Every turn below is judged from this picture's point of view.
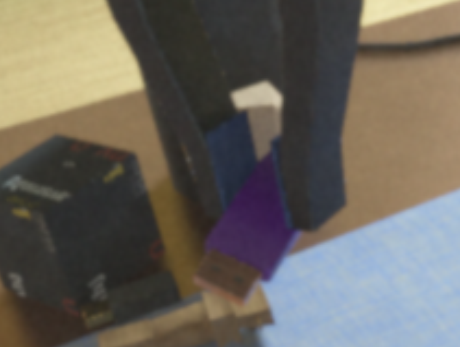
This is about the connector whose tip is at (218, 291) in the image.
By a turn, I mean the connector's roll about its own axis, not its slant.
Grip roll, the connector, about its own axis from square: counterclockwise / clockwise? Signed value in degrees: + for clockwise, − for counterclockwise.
27
